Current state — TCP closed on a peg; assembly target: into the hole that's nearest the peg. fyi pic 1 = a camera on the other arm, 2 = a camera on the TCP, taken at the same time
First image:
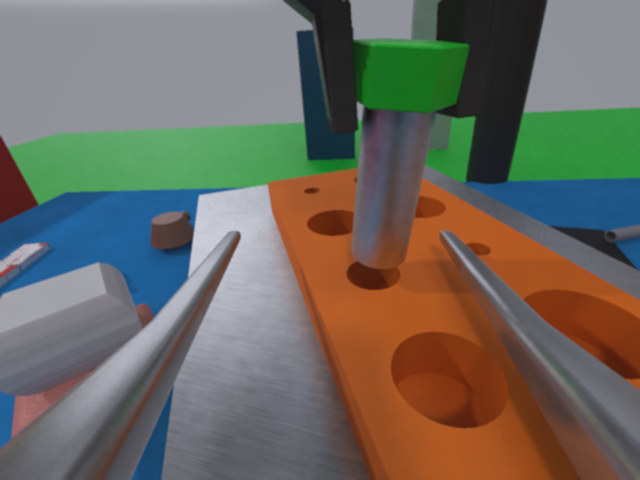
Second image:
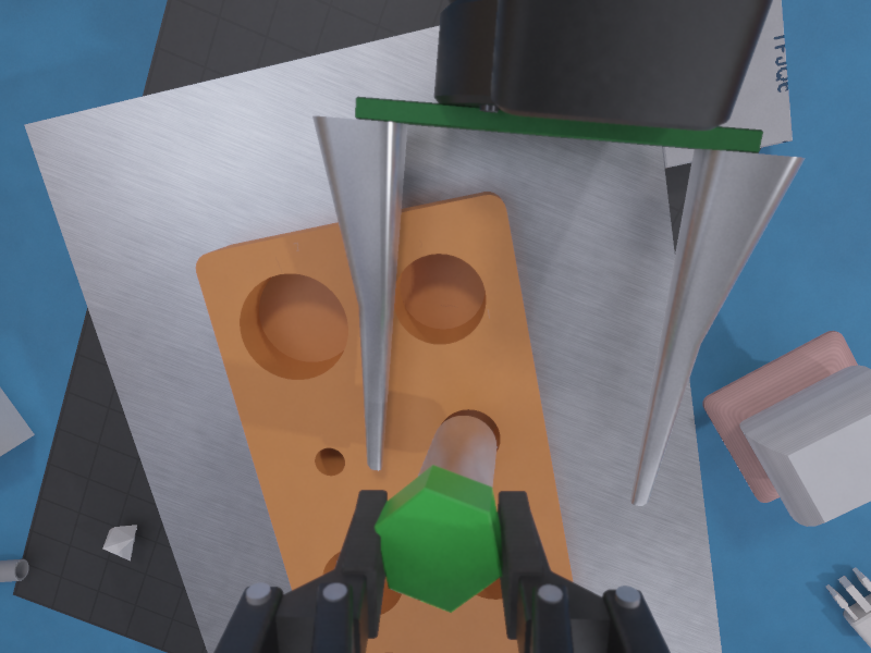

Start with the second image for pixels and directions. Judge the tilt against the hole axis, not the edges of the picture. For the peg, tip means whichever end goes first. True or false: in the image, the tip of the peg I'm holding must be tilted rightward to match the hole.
False
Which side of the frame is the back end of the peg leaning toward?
Left
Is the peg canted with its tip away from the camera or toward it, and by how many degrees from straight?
Tip away from the camera, 5°
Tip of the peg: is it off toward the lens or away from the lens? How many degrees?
Away from the lens, 5°
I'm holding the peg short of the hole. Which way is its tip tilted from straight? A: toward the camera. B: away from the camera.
B
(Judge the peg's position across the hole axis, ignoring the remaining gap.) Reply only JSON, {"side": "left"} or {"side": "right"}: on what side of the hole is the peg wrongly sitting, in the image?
{"side": "left"}
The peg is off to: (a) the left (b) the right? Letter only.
a
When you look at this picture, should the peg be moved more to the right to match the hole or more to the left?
right
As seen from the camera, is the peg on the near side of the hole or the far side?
near
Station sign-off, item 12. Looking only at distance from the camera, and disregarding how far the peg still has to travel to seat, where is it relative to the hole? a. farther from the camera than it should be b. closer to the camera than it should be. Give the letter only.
b
